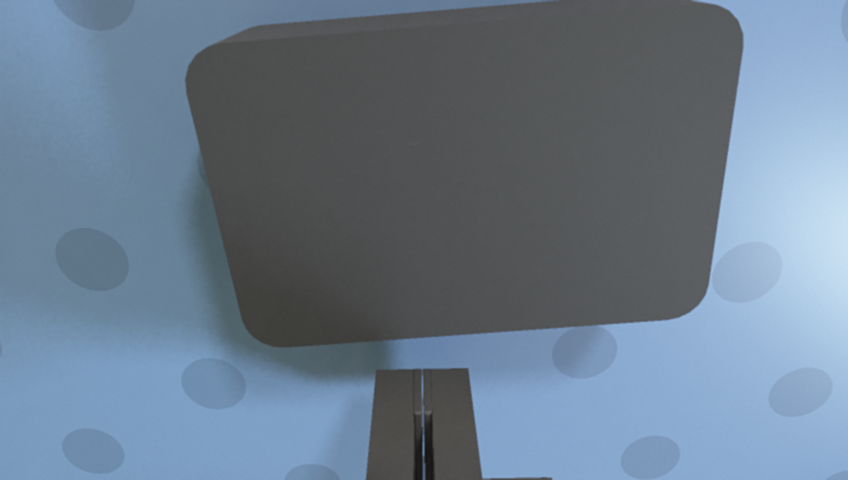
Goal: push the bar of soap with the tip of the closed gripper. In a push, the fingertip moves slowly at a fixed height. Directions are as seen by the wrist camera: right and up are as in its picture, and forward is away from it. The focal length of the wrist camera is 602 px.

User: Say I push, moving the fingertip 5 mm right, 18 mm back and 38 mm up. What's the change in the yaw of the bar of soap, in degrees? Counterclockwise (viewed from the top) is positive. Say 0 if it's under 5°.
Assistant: 0

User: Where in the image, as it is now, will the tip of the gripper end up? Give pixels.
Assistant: (446, 240)

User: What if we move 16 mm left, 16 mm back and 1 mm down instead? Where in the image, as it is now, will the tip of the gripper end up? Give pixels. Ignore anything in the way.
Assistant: (343, 437)

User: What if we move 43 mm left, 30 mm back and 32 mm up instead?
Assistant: (177, 279)

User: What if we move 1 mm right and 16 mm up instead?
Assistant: (428, 338)

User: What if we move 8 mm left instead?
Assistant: (385, 409)

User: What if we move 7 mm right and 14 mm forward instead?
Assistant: (451, 393)

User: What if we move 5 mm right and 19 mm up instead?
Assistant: (444, 327)
